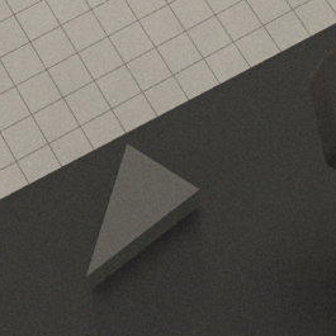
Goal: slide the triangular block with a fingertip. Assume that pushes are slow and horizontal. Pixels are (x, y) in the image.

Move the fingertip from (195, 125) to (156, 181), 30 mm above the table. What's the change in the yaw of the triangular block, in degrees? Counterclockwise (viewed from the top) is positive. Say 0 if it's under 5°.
0
